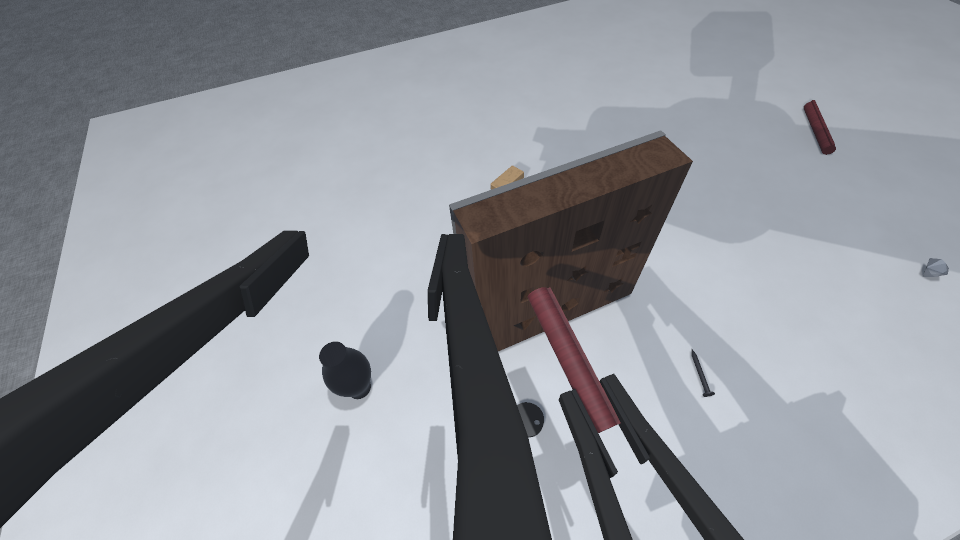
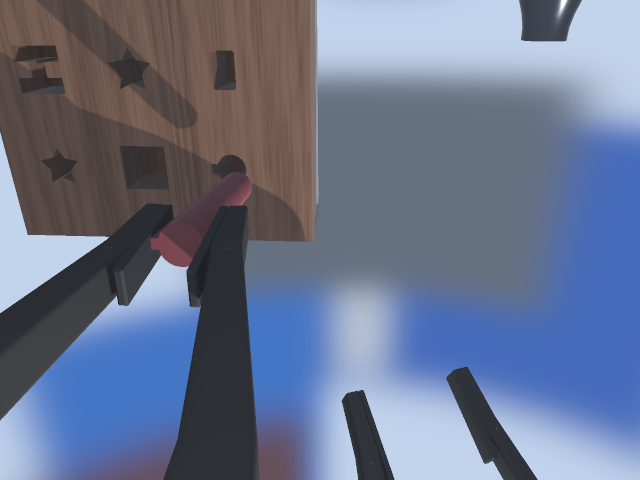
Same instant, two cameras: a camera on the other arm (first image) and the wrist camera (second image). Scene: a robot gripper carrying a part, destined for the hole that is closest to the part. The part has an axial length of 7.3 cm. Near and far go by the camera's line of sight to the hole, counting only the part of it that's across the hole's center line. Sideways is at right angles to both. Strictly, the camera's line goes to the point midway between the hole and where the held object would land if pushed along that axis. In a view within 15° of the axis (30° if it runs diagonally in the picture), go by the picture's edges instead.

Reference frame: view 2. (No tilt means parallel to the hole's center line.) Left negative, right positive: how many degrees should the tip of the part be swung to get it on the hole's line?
2°
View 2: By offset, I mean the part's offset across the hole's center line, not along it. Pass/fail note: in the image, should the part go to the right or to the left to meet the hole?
To the left
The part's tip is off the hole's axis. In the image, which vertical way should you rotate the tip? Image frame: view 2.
Up
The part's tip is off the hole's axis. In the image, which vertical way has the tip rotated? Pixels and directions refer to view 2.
Down
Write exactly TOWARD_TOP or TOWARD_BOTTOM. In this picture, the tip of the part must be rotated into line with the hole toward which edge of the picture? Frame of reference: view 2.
TOWARD_TOP
